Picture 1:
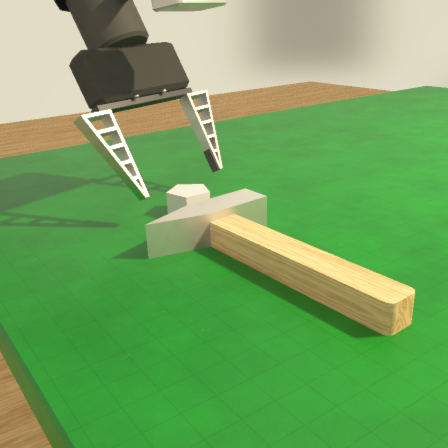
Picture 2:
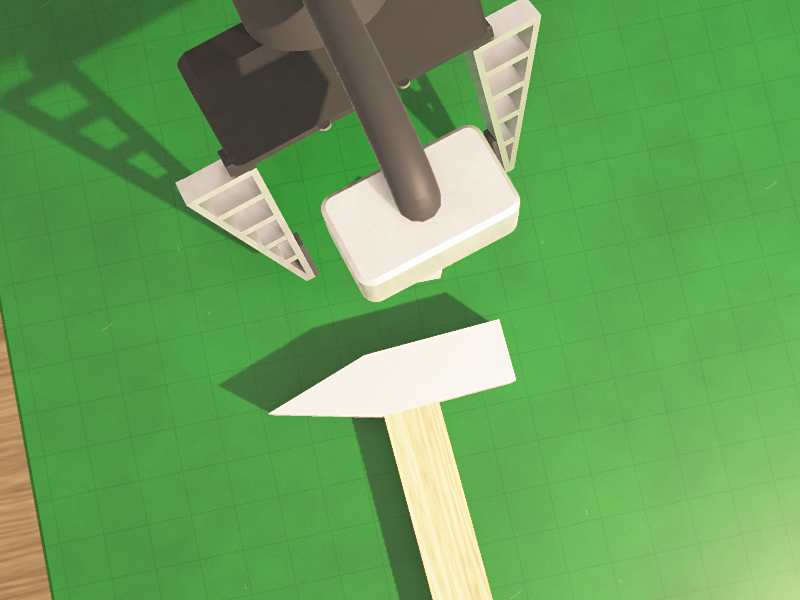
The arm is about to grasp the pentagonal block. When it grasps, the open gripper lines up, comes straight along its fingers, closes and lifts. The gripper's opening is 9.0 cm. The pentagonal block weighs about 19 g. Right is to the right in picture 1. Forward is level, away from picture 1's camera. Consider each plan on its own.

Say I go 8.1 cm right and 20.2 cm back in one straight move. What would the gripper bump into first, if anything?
The hammer

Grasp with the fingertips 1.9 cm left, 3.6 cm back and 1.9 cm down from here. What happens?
A finger hits the pentagonal block on the way in.

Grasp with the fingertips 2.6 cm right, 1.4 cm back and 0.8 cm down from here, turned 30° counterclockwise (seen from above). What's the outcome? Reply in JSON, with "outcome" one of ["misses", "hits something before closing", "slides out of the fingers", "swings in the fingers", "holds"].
{"outcome": "hits something before closing"}

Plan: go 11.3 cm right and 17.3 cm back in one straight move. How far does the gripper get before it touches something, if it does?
About 4.5 cm
